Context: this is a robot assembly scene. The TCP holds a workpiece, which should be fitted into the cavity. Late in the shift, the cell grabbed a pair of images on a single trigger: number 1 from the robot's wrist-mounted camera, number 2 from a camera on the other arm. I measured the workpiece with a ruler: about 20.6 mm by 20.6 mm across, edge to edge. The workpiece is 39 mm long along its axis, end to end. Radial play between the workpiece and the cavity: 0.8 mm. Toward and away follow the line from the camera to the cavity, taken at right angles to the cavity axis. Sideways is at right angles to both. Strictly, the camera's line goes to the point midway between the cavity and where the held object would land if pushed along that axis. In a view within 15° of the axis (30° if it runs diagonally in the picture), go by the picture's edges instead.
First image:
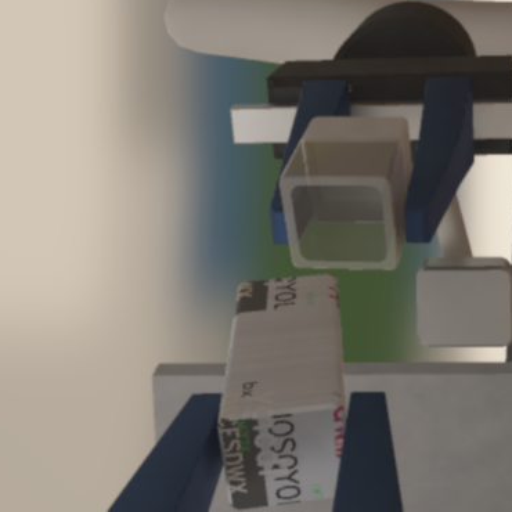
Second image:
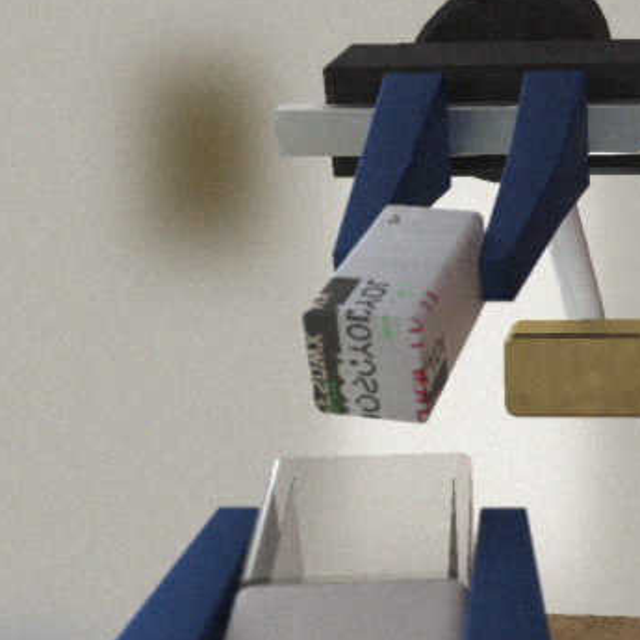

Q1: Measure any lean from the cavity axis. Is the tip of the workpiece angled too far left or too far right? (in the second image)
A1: Too far left

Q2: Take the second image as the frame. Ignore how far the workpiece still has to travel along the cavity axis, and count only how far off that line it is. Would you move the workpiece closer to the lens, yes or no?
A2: No

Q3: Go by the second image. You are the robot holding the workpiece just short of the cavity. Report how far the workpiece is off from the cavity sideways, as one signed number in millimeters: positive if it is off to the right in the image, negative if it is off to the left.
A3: -5.6 mm

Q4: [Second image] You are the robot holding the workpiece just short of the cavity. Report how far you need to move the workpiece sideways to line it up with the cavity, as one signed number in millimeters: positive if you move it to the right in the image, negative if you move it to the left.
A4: +5.6 mm

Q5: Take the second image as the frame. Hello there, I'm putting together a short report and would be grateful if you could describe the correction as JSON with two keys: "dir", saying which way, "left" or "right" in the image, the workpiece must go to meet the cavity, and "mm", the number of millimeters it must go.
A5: {"dir": "right", "mm": 5.6}
